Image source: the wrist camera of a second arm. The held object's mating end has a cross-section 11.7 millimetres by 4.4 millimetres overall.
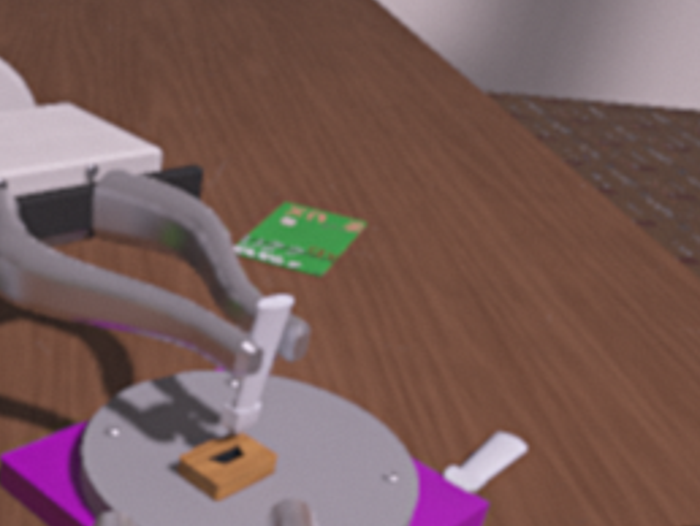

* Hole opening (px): (229, 455)
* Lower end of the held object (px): (237, 431)
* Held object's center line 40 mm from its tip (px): (274, 306)
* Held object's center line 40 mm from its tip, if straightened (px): (258, 300)
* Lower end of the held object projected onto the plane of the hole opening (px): (235, 444)

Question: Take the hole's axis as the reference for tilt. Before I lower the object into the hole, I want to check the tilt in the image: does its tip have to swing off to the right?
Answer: Yes

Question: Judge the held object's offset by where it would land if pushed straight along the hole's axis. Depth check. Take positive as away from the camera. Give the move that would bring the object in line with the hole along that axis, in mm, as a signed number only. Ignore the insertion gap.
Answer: -6.3

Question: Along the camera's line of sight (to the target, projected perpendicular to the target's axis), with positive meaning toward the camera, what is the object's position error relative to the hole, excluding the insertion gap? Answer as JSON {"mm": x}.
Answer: {"mm": -6.3}

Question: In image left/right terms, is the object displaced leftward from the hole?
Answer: No

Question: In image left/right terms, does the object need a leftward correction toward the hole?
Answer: Yes

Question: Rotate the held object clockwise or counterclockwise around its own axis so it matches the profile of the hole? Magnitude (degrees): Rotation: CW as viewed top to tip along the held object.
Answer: Counterclockwise, 4°

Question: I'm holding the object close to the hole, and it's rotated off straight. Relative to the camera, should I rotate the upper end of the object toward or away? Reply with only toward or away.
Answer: away

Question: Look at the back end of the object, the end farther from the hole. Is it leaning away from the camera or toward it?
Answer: Toward it
